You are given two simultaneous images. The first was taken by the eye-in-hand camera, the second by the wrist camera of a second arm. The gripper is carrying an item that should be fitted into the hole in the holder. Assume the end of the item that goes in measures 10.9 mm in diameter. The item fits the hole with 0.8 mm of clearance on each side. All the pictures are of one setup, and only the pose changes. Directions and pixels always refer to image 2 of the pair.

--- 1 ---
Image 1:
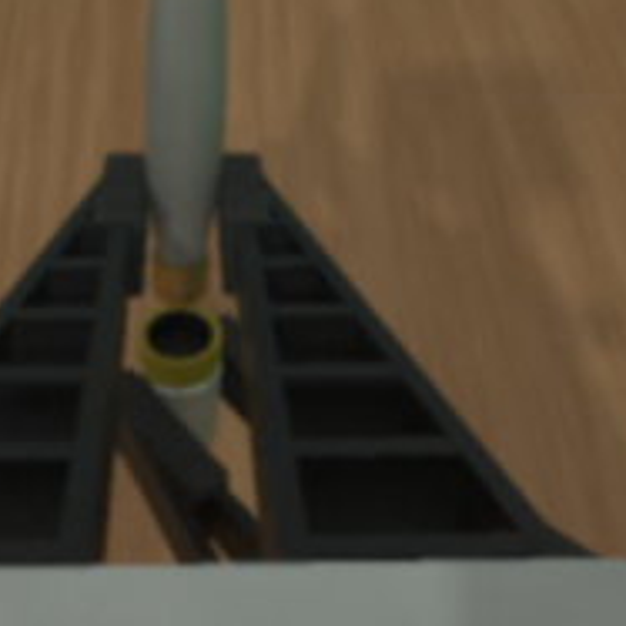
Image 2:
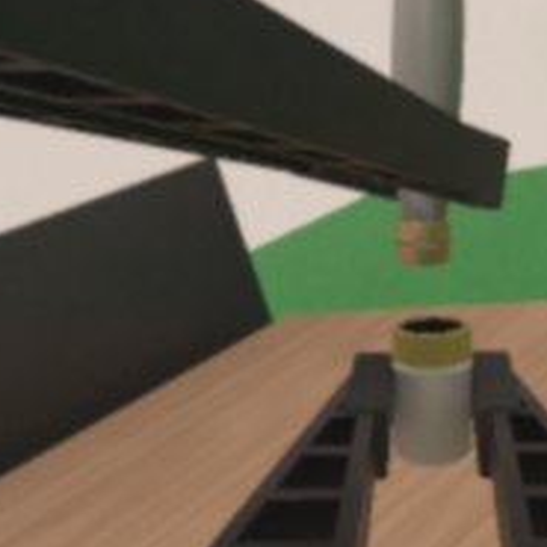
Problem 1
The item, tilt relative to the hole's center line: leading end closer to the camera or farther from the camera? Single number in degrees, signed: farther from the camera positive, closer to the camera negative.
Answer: -1
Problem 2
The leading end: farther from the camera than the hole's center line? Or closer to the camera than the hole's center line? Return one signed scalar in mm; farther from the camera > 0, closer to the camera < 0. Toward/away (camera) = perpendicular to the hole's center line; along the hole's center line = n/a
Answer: -2
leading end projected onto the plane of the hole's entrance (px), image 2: [424, 328]

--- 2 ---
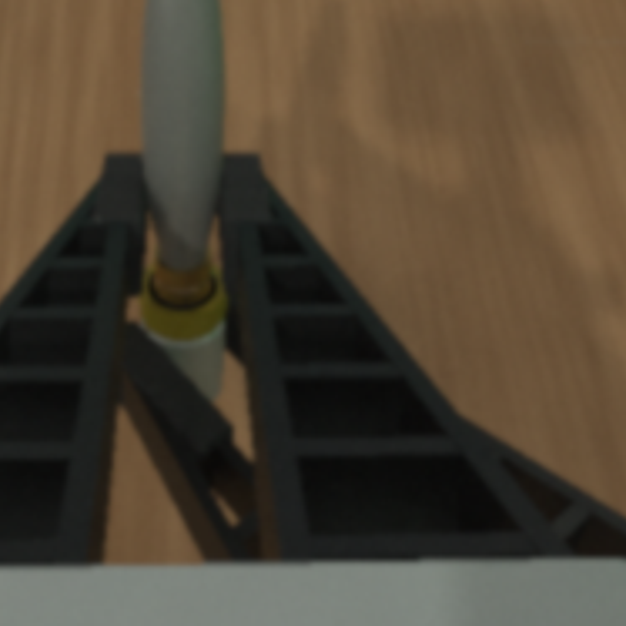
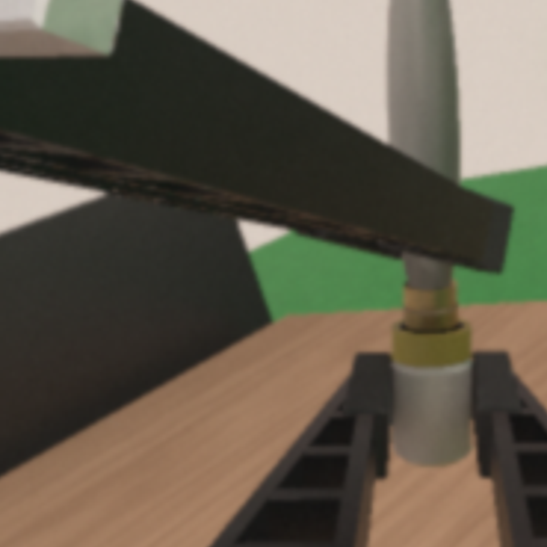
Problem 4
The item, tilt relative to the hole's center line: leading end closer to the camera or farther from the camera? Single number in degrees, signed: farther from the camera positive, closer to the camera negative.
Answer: 2
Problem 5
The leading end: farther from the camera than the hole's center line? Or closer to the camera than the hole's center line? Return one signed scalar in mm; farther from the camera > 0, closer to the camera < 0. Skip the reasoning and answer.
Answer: 0
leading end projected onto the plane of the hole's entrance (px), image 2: [431, 325]

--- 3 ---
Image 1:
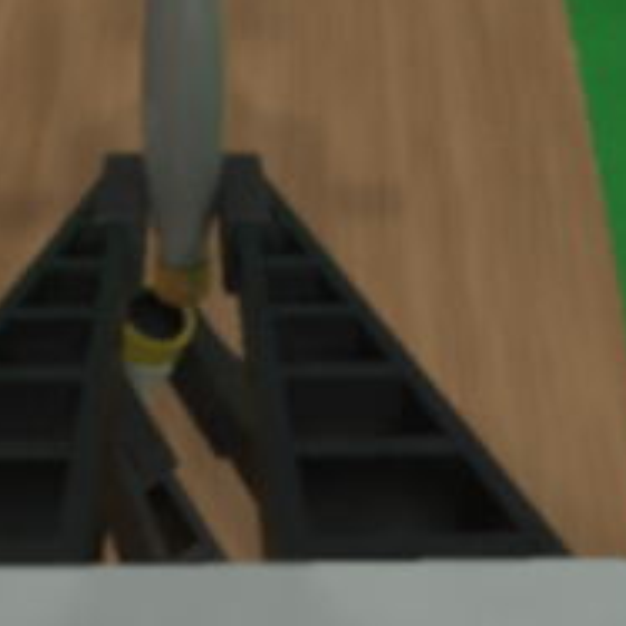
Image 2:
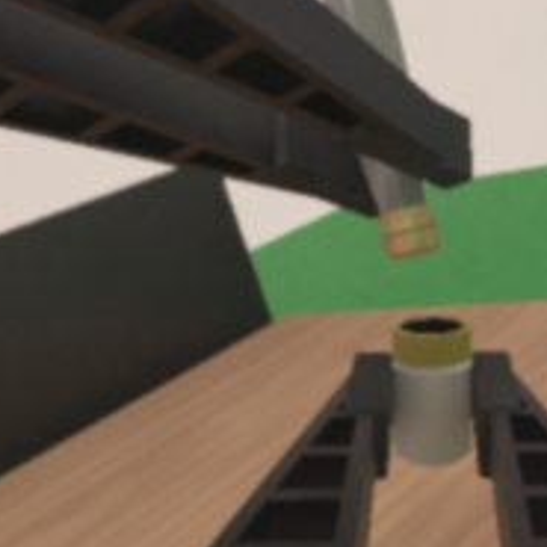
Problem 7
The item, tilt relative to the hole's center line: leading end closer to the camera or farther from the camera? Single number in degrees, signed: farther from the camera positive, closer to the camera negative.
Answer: -18
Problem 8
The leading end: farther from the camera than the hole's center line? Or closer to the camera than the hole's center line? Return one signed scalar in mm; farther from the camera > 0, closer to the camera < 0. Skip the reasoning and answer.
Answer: -4
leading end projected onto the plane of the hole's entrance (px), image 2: [415, 331]

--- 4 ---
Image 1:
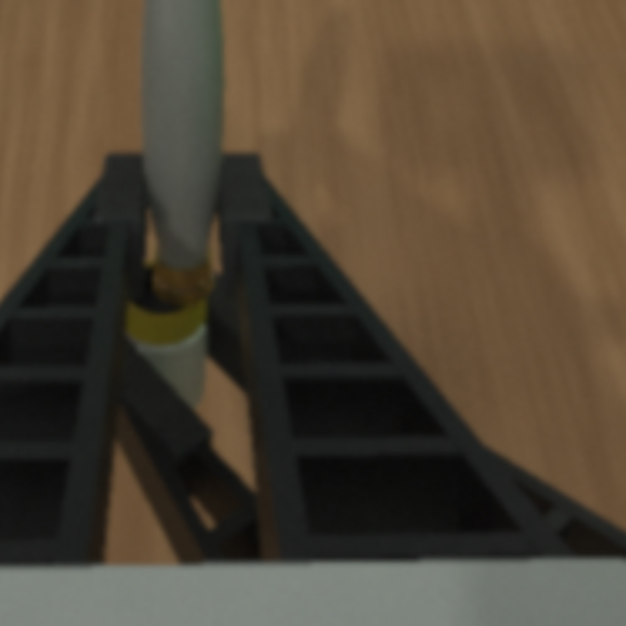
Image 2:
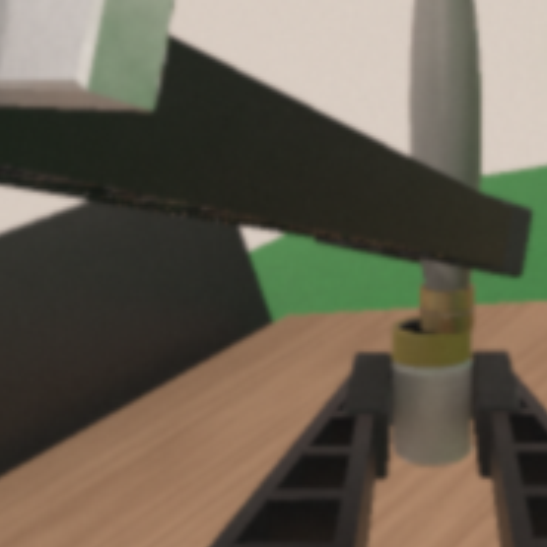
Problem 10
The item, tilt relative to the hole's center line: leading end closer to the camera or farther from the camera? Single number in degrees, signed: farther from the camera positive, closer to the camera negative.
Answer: 0
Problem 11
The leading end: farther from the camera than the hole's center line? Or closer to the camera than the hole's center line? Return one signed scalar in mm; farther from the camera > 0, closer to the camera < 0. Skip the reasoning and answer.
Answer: -2
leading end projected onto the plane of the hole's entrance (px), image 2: [447, 327]

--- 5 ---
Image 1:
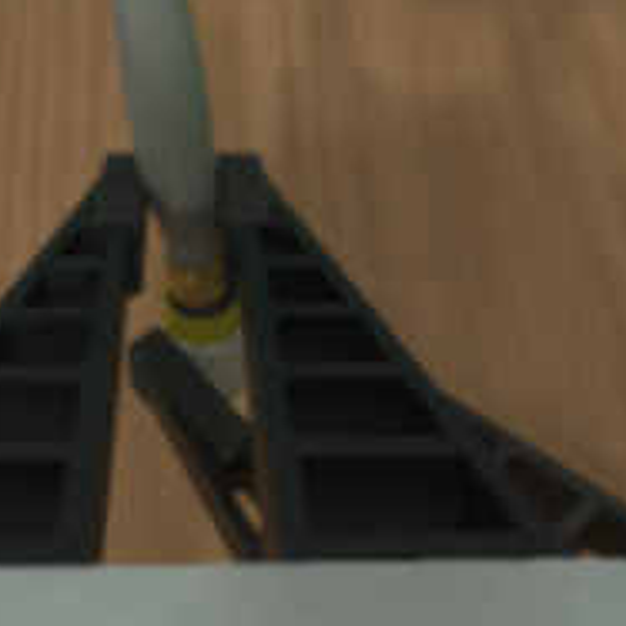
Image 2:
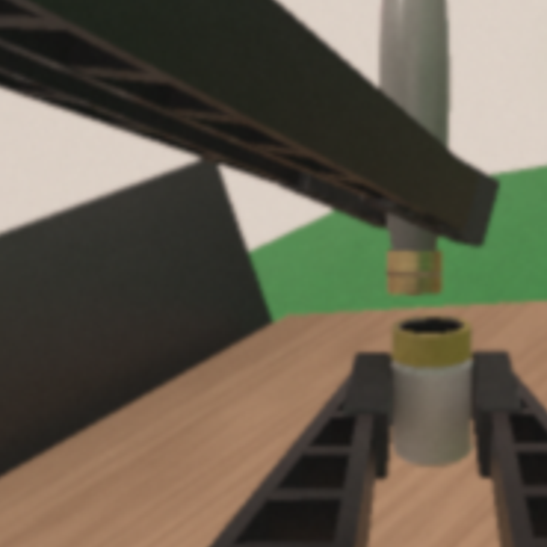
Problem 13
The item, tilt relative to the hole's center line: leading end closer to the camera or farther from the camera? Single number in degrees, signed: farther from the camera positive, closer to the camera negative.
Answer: -9
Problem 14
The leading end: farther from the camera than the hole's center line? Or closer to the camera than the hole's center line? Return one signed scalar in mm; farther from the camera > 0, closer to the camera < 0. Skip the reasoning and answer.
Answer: -4
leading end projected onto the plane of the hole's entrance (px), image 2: [414, 330]

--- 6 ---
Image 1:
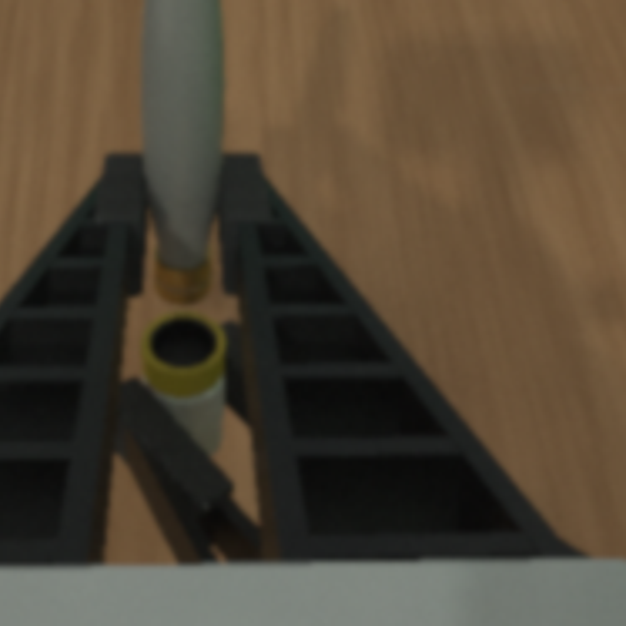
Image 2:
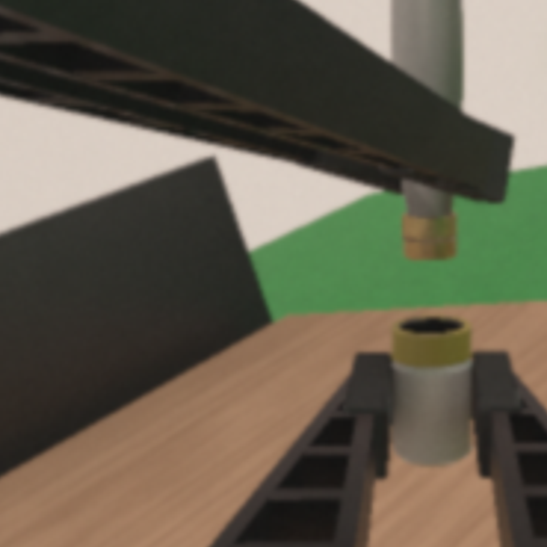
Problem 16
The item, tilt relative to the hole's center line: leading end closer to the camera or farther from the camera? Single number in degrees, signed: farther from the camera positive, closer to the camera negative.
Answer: 0
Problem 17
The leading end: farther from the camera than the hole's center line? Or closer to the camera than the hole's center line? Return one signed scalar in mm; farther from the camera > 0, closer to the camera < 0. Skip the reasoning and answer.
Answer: 0
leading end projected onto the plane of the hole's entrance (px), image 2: [431, 325]
